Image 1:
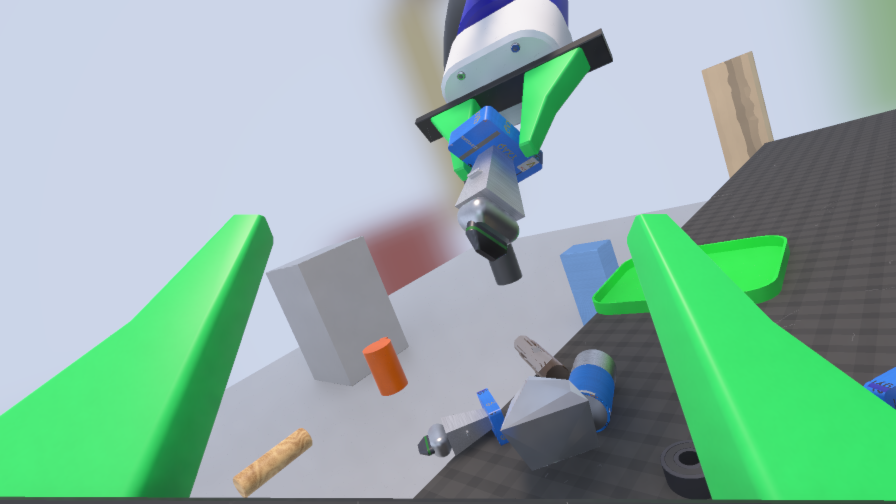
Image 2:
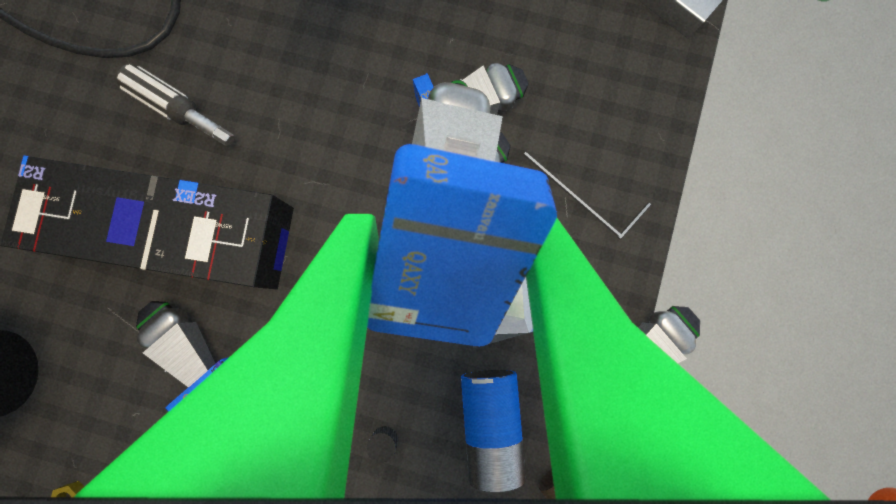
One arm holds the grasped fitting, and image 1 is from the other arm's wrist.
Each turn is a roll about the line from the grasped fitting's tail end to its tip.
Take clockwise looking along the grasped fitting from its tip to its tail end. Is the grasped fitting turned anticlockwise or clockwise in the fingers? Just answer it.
anticlockwise

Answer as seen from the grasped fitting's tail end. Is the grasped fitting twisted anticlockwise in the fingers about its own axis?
no

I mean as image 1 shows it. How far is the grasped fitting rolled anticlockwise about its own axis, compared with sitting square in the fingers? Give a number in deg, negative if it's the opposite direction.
13.7
